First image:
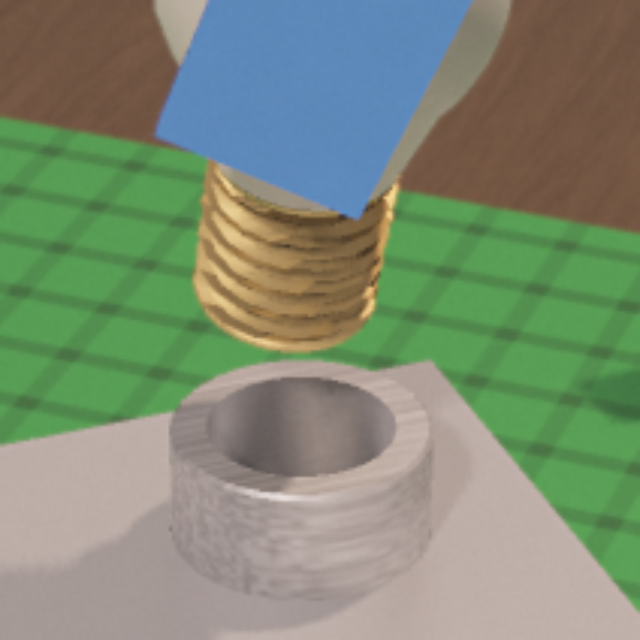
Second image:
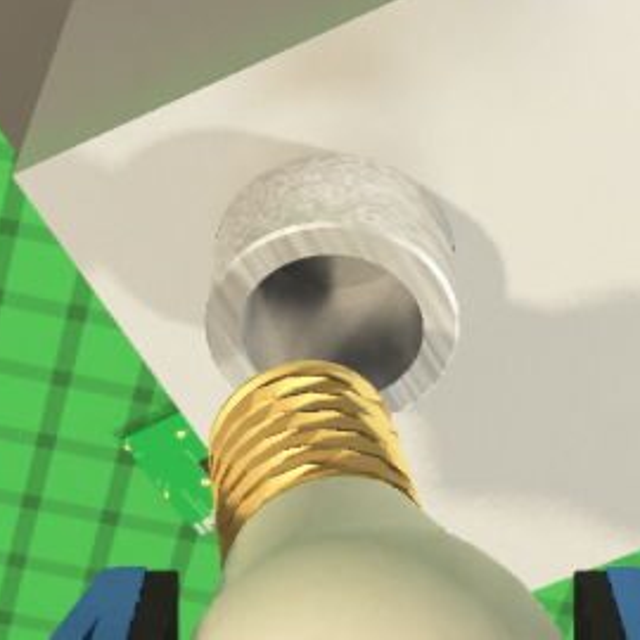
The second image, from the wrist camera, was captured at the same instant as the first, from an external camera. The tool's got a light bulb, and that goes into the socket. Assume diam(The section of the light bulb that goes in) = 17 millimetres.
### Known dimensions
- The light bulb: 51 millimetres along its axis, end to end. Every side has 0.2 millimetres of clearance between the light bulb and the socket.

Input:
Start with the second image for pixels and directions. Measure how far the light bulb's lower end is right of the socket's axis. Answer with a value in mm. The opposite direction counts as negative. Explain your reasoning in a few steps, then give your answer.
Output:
Leading end at [299, 439], socket at [332, 329]
Gap along the axis ≈ 12.2 mm
Pushed straight in, it lands at [304, 345]
Its miss has a component of 26.6 px left
Scale that way ≈ 10.48 px/mm
Offset = 26.6 / 10.48 = 2.5 mm
Final answer: -2.5
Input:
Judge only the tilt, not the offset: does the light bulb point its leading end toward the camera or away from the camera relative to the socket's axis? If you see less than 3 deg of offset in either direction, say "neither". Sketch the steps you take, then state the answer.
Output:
Leading end at [299, 439]
20 mm back along its center line: [337, 597]
If it were straight, that would be at [287, 630]
The difference has a component of 28.4 px toward the camera
At about 9.6 px/mm, that's 28.4 / 9.6 = 3.0 mm
Its rear end leans asin(3.0 / 20) = 9° that way, so its leading end points away from the camera
Final answer: away
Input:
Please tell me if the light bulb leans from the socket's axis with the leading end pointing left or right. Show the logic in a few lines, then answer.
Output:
Leading end at [299, 439]
20 mm back along its center line: [337, 597]
If it were straight, that would be at [287, 630]
The difference has a component of 47.7 px right
At about 12.93 px/mm, that's 47.7 / 12.93 = 3.7 mm
Its rear end leans asin(3.7 / 20) = 11° that way, so its leading end points left
Final answer: left
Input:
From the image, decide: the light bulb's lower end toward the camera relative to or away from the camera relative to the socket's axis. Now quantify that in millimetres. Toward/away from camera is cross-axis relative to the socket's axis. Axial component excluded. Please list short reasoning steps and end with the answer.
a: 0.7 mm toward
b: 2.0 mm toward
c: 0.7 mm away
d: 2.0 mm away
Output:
The second image: leading end at [299, 439], socket at [332, 329]
The first image: leading end at [283, 294], socket at [301, 425]
Let g be the gap along the axis, d the offset away from the second image's camera, and s the offset to the right in the second image
s ≈ -2.5 mm
In the second image it looks 9.3 mm out along the axis: 0.64 g + 0.77 d + 0.01 s = 9.3
In the first image it looks -1.6 mm across the axis (right is positive): -0.99 d - 0.16 s = -1.6
Solving: g = 12.1 mm, d = 2.0 mm
Final answer: d
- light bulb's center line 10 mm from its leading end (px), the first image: [296, 208]
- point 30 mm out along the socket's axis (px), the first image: [301, 129]
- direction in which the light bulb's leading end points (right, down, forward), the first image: [-0.14, 0.66, 0.74]
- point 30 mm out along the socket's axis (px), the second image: [322, 588]
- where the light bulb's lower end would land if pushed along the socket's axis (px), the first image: [284, 409]
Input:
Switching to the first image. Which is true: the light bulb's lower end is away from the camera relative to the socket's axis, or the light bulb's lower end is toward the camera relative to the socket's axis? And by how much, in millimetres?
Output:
away, 2.8 mm
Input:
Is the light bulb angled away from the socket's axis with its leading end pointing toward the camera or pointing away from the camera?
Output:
away
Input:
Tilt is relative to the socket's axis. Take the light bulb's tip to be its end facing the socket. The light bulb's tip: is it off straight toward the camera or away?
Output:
Away, by 12°.
